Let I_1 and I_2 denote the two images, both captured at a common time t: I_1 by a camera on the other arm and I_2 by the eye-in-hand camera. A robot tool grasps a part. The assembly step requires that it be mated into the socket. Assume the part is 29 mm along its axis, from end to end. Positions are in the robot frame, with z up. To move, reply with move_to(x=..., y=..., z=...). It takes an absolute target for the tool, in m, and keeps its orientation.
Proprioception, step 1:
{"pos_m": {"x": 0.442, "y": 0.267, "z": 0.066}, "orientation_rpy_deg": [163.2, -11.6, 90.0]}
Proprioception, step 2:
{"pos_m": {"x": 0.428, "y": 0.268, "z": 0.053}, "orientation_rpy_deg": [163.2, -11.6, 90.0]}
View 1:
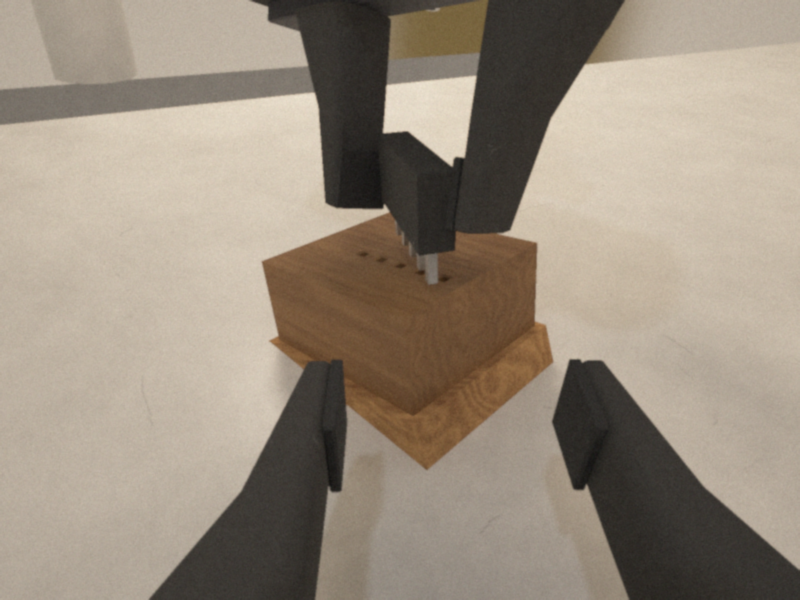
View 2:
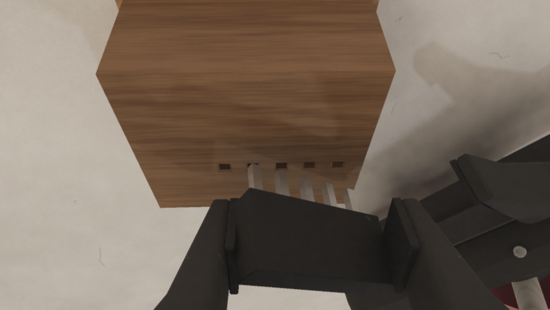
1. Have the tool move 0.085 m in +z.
move_to(x=0.428, y=0.268, z=0.138)
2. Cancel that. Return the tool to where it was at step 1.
move_to(x=0.442, y=0.267, z=0.066)
